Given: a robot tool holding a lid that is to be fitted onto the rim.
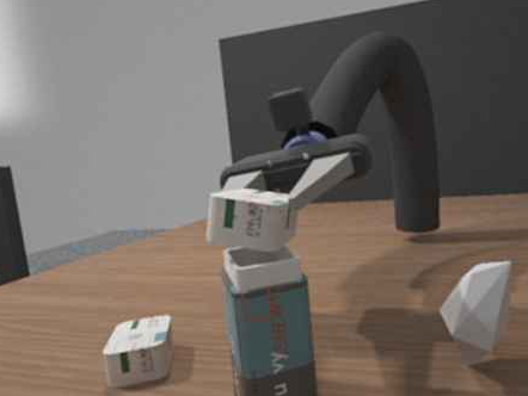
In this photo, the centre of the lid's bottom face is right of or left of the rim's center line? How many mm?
2.0 mm left

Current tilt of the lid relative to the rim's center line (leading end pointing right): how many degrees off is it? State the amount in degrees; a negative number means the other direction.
-11.8

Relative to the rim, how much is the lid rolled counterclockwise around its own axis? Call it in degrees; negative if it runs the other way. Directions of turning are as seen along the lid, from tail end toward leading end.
-30.7

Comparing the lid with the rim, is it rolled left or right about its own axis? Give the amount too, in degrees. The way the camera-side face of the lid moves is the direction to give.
30.7° left

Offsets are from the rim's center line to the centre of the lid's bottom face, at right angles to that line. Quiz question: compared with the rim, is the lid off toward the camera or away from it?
Away from it
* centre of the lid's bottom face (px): (254, 237)
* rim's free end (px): (259, 253)
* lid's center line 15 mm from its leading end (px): (257, 214)
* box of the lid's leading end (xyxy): [201, 225, 298, 253]
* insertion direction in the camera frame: [0.08, 0.99, 0.12]
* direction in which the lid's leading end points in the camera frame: [-0.12, 0.98, 0.12]
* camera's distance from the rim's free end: 25.0 cm
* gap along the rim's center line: 8.5 mm
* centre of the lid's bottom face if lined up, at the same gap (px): (258, 240)
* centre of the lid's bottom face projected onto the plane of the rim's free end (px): (255, 250)
